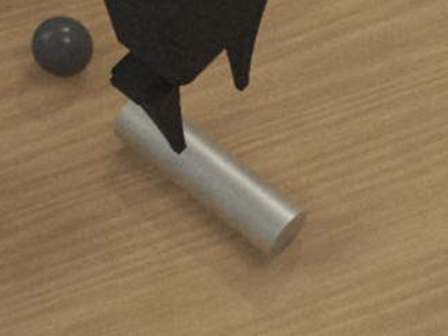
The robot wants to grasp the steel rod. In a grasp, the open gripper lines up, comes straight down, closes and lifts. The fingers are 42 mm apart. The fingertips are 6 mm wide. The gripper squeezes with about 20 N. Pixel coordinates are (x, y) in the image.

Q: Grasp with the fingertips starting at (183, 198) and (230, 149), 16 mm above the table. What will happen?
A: It's held firmly, and lifts cleanly.
